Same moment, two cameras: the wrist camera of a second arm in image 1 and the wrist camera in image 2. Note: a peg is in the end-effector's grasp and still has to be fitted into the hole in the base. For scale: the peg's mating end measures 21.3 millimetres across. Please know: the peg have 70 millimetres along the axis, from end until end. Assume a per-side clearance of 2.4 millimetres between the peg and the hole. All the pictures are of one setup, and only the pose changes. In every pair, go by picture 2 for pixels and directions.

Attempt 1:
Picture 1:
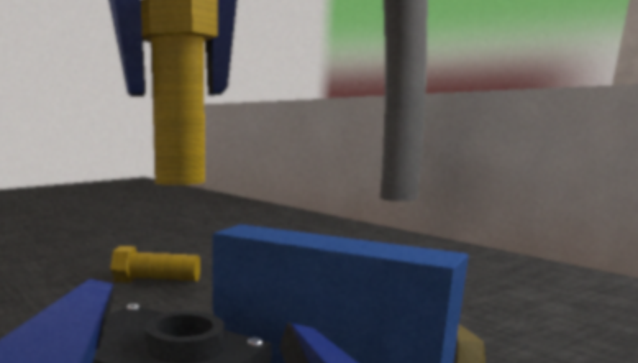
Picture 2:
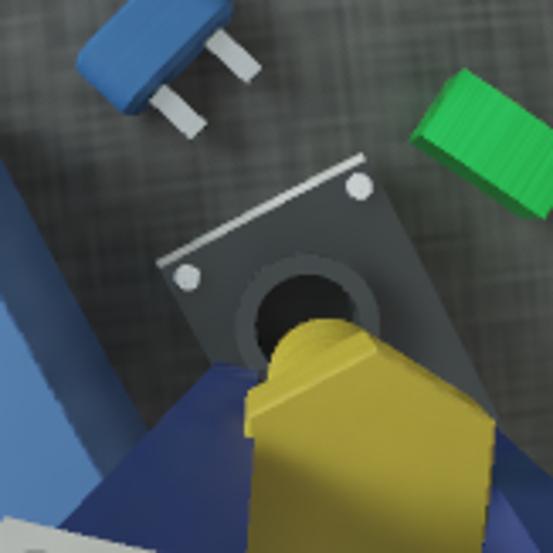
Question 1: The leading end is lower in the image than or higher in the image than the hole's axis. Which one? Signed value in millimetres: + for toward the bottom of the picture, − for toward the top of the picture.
+2
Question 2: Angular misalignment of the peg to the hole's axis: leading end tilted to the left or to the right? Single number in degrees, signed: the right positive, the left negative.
+1
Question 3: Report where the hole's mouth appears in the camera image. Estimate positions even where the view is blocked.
(308,327)

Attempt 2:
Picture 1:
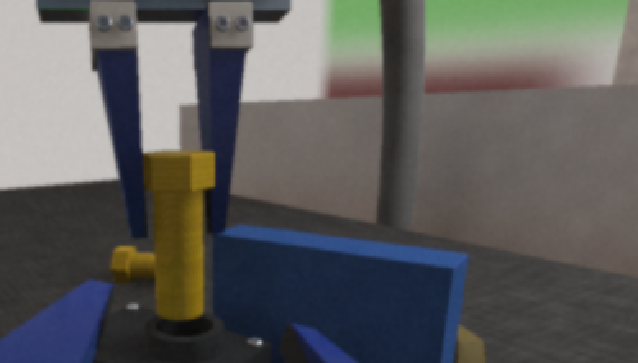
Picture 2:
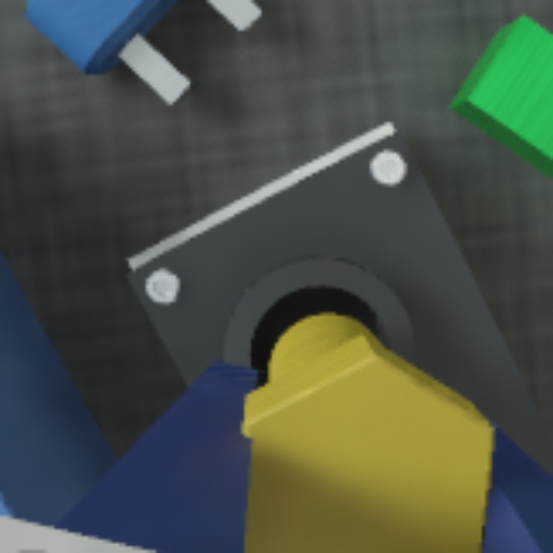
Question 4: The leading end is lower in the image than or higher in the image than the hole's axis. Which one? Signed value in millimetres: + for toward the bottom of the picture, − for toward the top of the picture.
+2
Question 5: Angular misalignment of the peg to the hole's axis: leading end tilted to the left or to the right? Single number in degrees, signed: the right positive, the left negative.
0
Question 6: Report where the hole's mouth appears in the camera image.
(320,355)

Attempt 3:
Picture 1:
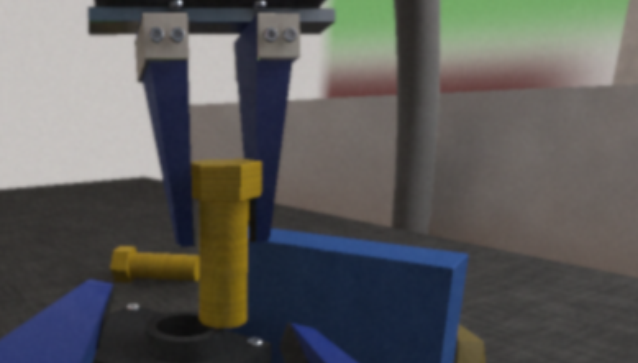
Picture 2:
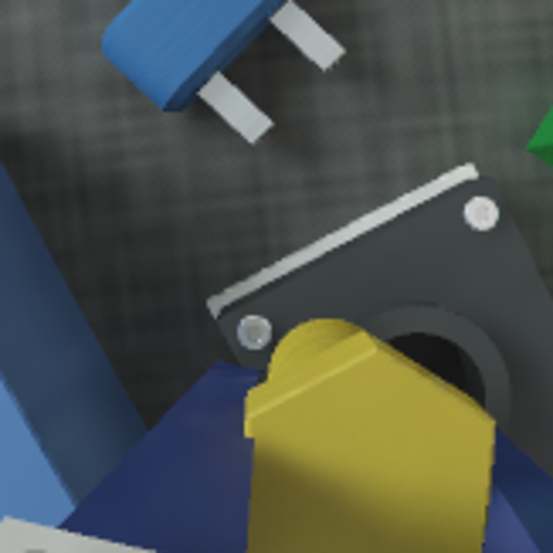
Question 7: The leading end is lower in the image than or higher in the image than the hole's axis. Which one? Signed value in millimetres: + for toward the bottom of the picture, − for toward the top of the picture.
-5
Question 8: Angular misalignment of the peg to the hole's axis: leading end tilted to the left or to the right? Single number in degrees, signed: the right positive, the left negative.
0
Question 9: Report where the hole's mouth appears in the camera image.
(417,402)

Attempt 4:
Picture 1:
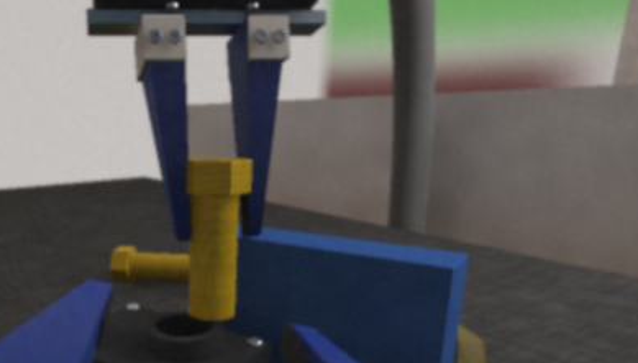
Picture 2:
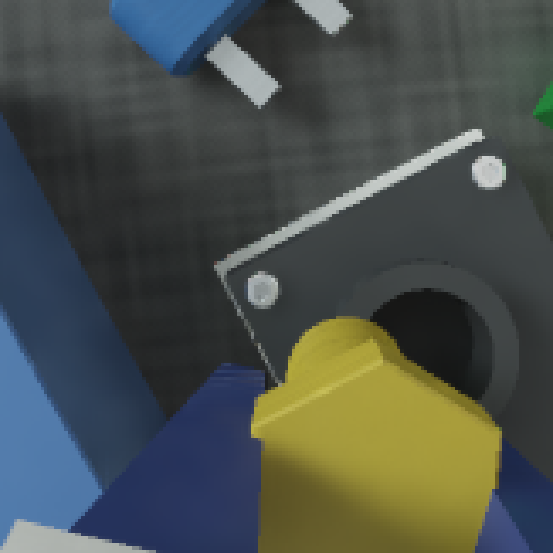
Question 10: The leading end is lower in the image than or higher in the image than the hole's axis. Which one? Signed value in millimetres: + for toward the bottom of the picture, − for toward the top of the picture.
+2
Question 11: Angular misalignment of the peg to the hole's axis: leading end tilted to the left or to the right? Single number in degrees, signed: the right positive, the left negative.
+2
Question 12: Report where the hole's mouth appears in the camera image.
(425,359)

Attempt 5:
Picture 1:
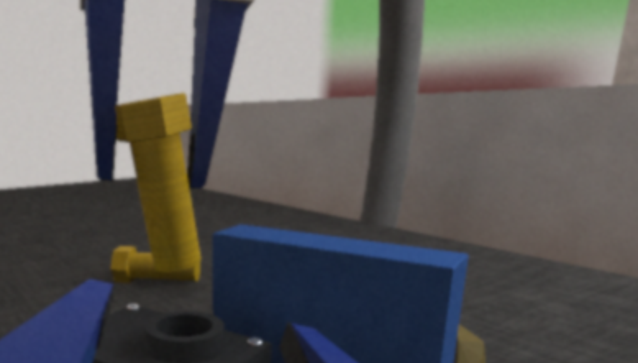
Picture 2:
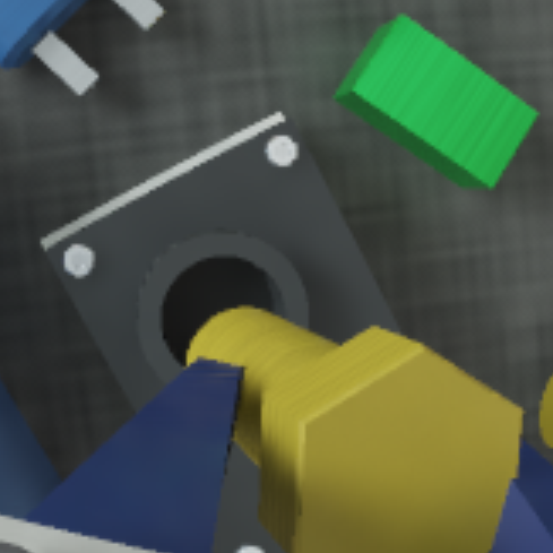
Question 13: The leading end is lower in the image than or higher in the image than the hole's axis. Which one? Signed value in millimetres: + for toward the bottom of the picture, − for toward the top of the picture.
+5
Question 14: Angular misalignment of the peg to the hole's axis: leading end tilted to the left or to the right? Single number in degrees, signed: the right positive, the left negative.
-9
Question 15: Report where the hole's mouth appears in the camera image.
(223,319)

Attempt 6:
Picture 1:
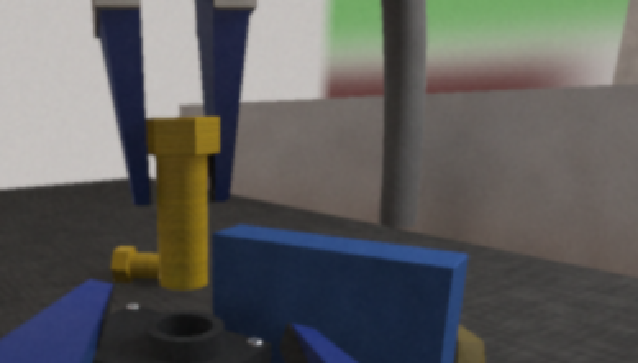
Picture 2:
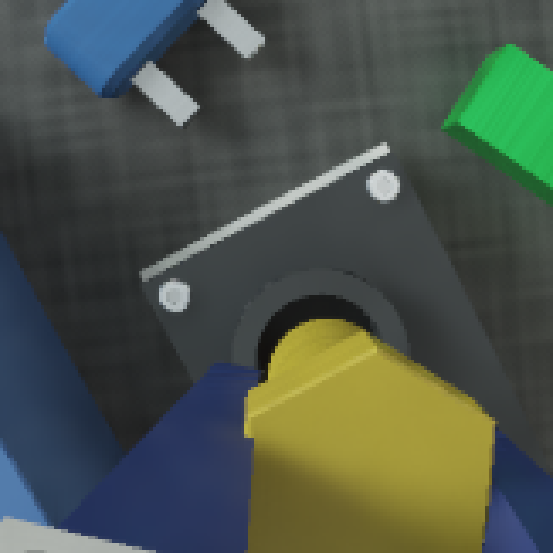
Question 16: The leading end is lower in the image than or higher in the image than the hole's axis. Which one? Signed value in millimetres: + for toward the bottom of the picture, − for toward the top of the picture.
0
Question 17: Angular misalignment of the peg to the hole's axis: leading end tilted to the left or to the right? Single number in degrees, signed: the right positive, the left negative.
0
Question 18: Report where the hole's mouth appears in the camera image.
(320,358)
